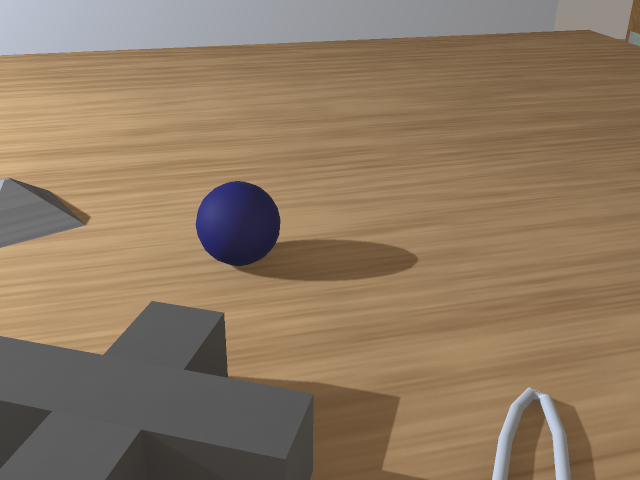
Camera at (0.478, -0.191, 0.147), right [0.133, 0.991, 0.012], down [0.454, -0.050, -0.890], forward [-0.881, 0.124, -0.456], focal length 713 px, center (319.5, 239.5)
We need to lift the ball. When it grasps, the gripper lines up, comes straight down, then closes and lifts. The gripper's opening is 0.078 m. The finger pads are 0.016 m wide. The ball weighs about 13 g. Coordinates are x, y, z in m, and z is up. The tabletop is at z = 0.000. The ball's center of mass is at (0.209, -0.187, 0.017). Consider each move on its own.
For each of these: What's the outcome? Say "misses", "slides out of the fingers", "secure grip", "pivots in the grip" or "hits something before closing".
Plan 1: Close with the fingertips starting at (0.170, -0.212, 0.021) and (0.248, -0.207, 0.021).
slides out of the fingers
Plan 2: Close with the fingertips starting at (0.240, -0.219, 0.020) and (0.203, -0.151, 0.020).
secure grip
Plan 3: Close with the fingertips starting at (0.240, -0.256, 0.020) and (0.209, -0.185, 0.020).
hits something before closing
